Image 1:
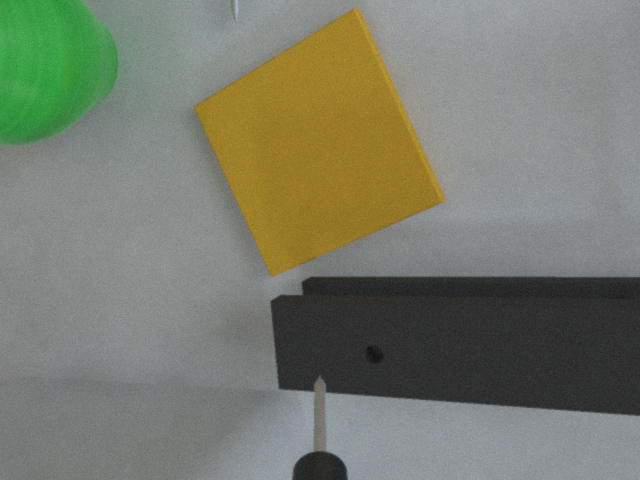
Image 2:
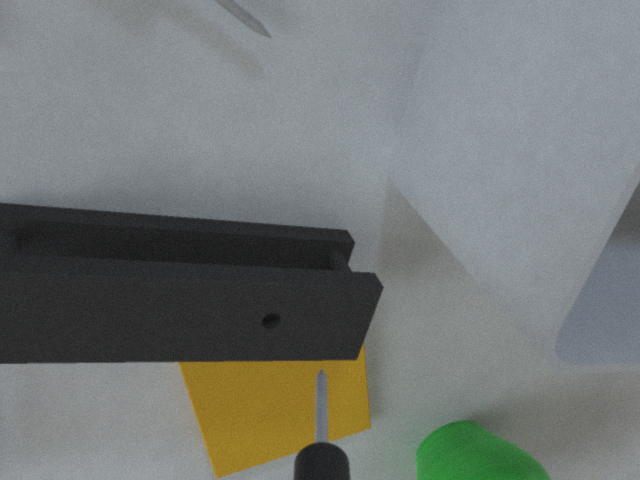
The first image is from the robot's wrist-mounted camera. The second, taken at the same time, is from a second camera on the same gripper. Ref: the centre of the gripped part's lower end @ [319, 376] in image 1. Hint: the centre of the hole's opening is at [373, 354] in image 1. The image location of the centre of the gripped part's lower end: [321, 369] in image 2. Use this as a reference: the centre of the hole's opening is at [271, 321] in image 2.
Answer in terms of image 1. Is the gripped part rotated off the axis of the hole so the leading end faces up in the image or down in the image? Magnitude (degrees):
8° up
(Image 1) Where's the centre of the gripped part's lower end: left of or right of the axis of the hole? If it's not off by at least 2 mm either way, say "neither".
left
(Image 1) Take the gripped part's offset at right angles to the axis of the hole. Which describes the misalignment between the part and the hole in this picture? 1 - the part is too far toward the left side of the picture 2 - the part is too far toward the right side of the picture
1
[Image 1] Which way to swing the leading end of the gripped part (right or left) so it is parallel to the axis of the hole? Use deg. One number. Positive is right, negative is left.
21
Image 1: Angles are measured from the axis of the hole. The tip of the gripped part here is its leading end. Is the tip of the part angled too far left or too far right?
Too far left
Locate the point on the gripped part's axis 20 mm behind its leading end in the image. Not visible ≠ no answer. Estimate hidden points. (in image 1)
[319, 425]
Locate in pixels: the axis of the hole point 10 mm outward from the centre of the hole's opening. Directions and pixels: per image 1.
[362, 368]
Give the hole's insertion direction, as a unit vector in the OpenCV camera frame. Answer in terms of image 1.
[0.36, -0.17, 0.92]
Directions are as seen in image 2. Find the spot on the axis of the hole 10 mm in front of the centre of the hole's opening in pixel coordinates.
[280, 346]
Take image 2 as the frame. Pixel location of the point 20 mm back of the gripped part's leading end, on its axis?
[321, 417]
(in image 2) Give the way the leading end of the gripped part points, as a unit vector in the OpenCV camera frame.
[0.00, -0.32, 0.95]
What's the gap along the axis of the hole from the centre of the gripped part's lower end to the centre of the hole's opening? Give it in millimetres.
18.1 mm
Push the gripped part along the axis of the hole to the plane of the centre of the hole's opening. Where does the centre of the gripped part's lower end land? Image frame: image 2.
[301, 322]
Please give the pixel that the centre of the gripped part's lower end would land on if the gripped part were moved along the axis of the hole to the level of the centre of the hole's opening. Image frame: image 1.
[343, 352]
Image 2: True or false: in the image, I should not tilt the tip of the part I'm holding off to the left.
False
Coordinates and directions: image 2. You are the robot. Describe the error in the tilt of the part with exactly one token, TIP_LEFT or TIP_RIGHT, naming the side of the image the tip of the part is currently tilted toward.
TIP_RIGHT
